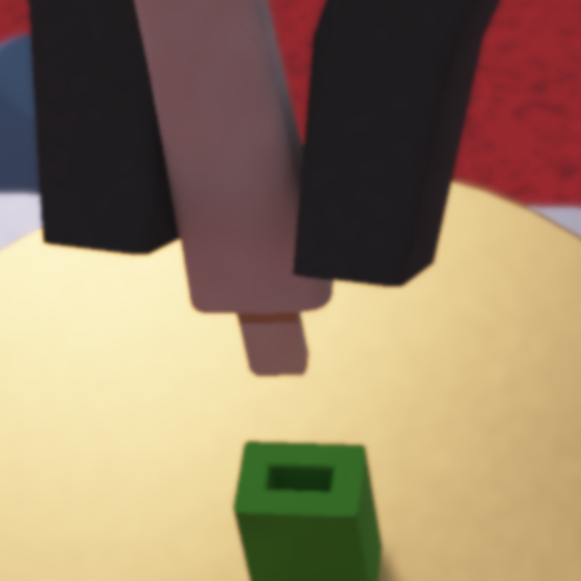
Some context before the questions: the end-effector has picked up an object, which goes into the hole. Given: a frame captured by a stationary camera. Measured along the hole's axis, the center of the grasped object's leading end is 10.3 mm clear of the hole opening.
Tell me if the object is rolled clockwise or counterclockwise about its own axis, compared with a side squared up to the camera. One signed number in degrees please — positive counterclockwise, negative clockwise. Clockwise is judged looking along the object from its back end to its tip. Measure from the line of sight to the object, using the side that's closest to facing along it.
-14
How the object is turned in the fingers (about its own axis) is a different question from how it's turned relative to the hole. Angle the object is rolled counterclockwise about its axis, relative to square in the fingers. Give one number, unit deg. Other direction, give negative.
9
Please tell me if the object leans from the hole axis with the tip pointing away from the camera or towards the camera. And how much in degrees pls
4 deg towards
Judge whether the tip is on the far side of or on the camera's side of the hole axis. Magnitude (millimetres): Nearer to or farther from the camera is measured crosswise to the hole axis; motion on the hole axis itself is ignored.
1.9 mm to the far side
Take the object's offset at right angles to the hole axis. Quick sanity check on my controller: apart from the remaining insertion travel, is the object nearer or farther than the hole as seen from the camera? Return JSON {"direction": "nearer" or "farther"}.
{"direction": "farther"}
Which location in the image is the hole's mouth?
(299, 478)
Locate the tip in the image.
(281, 370)
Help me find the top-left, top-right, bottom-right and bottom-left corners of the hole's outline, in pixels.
(269, 465), (333, 467), (330, 490), (265, 488)
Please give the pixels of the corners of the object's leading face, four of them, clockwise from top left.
(258, 364), (305, 363), (303, 376), (256, 377)
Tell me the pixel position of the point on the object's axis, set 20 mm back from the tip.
(237, 168)
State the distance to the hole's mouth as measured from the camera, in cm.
23.2 cm
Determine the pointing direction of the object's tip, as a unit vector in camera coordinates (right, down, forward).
[0.09, 0.65, 0.76]
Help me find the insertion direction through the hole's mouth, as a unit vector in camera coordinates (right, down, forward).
[0.07, 0.60, 0.80]
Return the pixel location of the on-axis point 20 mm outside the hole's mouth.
(265, 305)
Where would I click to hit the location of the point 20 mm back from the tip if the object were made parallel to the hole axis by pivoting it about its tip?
(243, 183)
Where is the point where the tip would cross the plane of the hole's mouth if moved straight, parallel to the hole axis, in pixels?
(298, 456)
